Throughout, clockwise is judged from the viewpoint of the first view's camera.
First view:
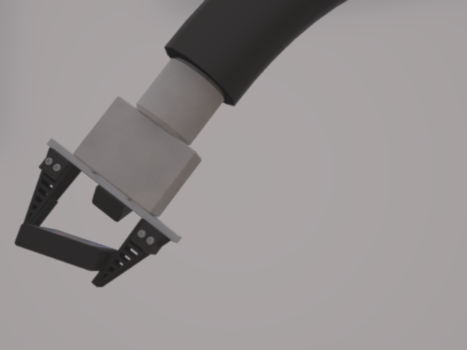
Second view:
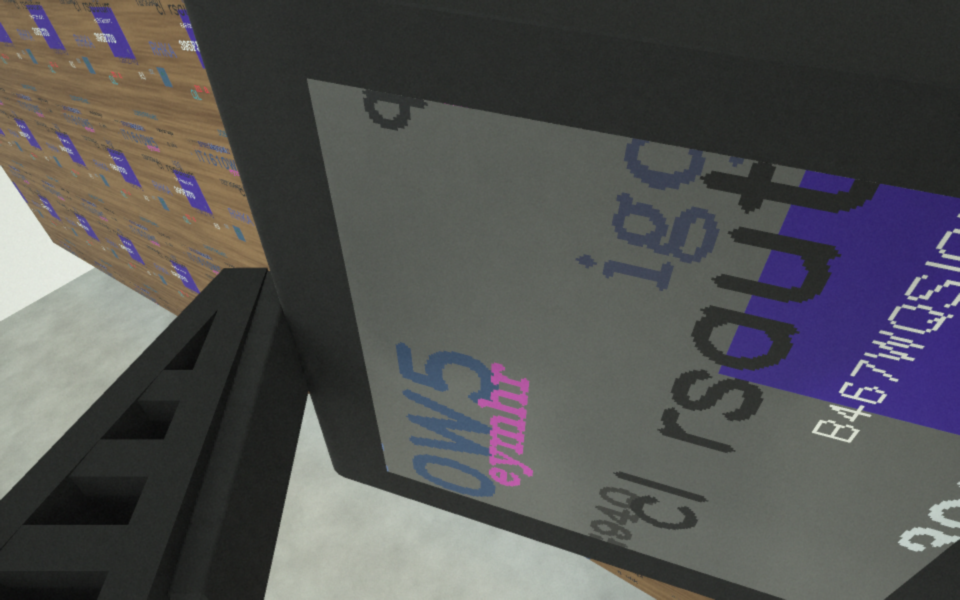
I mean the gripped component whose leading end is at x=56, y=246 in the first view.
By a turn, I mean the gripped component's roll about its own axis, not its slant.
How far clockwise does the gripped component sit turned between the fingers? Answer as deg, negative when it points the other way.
-19
